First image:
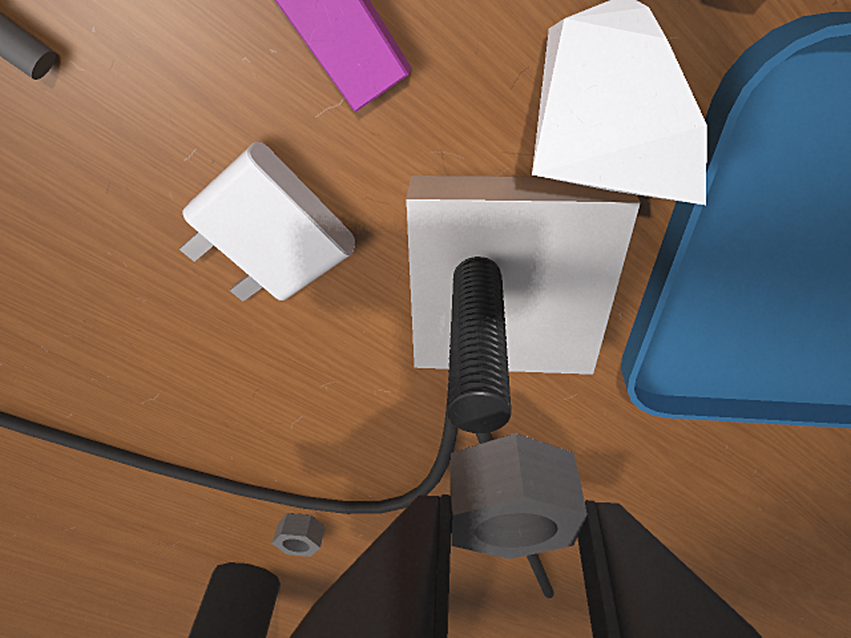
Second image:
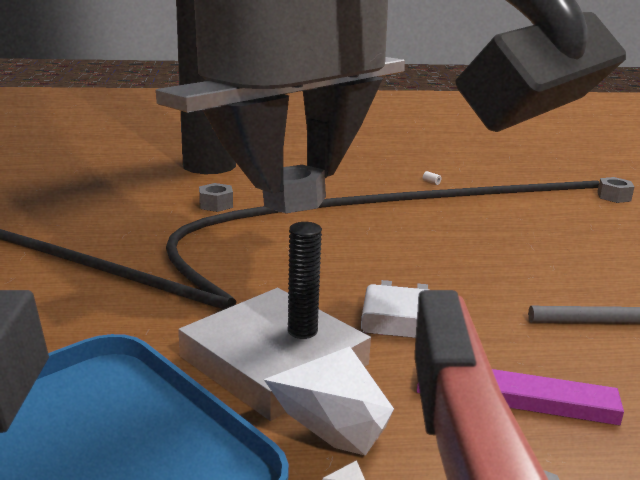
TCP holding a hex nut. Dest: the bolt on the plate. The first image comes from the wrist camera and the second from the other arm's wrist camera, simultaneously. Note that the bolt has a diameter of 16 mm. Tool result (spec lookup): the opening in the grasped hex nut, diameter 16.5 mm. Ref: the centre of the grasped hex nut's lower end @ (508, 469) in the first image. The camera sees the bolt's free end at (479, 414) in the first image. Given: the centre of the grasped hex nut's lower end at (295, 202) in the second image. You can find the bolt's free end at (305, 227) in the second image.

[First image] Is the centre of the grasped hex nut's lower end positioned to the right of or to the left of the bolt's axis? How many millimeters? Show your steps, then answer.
Leading end at (508, 469), bolt at (479, 414)
Gap along the axis ≈ 14.3 mm
Pushed straight on, it lands at (505, 417)
Its miss has a component of 26.3 px to the right
Scale that way ≈ 4.19 px/mm
Offset = 26.3 / 4.19 = 6.3 mm
Answer: right, 6.3 mm

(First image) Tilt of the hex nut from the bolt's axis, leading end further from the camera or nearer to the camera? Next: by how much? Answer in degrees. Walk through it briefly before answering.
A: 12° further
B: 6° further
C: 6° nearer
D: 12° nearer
If it were straight, the hex nut would be seen about 56° from end-on
It's seen about 62° from end-on
Its back end leans 62 - 56 = 6° further from the camera, so its leading end points nearer to the camera
Answer: C

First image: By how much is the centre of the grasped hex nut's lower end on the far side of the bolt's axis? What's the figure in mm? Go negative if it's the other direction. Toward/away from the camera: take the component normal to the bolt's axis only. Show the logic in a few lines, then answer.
The first image: leading end at (508, 469), bolt at (479, 414)
The second image: leading end at (295, 202), bolt at (305, 227)
Let g be the gap along the axis, d the offset away from the first image's camera, and s the offset to the right in the first image
s ≈ 6.3 mm
In the first image it looks 11.7 mm out along the axis: 0.77 g + 0.63 d - 0.02 s = 11.7
In the second image it looks -5.0 mm across the axis (right is positive): -0.76 d - 0.65 s = -5.0
Solving: g = 14.4 mm, d = 1.2 mm
Answer: 1.2

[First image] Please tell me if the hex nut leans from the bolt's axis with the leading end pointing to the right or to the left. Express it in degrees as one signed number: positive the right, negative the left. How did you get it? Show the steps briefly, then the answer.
Leading end at (508, 469)
10 mm back along its center line: (513, 513)
If it were straight, that would be at (511, 511)
The difference has a component of 2.7 px to the right
At about 4.94 px/mm, that's 2.7 / 4.94 = 0.5 mm
Its back end leans asin(0.5 / 10) = 3° that way, so its leading end points to the left
Answer: -3

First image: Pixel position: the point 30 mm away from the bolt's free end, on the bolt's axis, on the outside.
(480, 535)

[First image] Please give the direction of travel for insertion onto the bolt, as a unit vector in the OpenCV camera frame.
[0.07, -0.64, 0.76]

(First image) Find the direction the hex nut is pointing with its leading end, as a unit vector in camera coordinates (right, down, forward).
[0.01, -0.71, 0.71]

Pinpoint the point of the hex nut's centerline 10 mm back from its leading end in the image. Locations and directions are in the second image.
(293, 181)

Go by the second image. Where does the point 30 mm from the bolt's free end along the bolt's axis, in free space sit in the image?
(307, 167)

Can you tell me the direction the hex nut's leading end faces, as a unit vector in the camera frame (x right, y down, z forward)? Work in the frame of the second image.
[0.07, 0.92, 0.39]

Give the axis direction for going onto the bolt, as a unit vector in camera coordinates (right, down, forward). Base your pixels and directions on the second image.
[-0.03, 0.91, 0.41]

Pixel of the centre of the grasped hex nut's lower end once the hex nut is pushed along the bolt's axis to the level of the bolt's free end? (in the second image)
(294, 230)

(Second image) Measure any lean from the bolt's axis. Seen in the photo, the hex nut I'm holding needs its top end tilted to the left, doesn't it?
No
